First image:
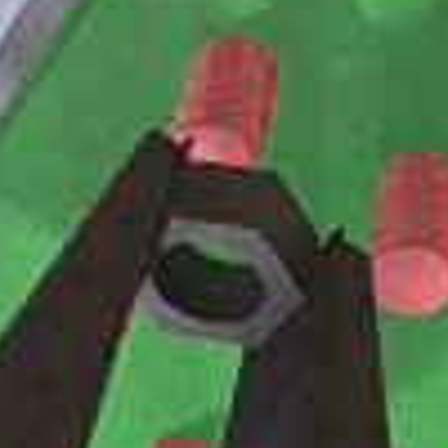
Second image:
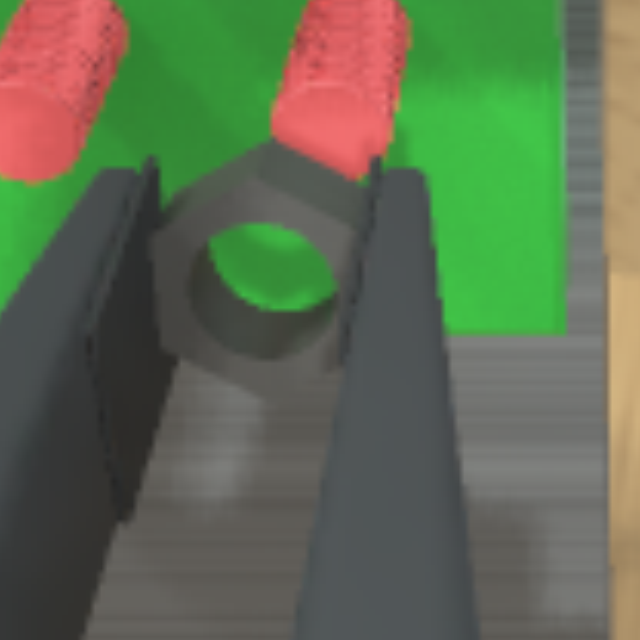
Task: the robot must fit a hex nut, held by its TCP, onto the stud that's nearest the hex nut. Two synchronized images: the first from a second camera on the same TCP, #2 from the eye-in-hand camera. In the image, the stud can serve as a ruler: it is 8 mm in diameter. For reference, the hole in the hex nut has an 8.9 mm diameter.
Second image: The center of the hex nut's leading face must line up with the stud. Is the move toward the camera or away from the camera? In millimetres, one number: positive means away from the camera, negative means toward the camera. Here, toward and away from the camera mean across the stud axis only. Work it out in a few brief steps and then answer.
The second image: leading end at (281, 246), stud at (329, 134)
The first image: leading end at (229, 221), stud at (210, 162)
Let g be the gap along the axis, d the offset away from the second image's camera, and s the offset to the right in the second image
s ≈ -1.3 mm
In the second image it looks 7.5 mm out along the axis: 0.53 g + 0.85 d + 0.01 s = 7.5
In the first image it looks 4.0 mm out along the axis: 0.57 g - 0.68 d - 0.46 s = 4.0
Solving: g = 9.5 mm, d = 2.9 mm
So: -2.9

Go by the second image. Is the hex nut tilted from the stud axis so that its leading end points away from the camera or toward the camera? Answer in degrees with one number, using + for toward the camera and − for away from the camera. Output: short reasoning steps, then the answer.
If it were straight, the hex nut would be seen about 35° from end-on
It's seen about 26° from end-on
Its tail end leans 35 - 26 = 9° toward the camera, so its leading end points away from the camera
So: -9
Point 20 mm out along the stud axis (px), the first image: (166, 312)
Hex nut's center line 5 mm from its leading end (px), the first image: (214, 266)
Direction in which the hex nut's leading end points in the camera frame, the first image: [0.11, -0.67, 0.73]
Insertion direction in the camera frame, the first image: [0.01, -0.57, 0.82]
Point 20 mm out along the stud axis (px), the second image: (286, 312)
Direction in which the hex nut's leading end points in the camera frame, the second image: [0.01, -0.38, 0.92]
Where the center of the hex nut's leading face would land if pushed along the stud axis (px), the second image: (301, 166)
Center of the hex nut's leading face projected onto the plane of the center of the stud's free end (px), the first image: (247, 155)
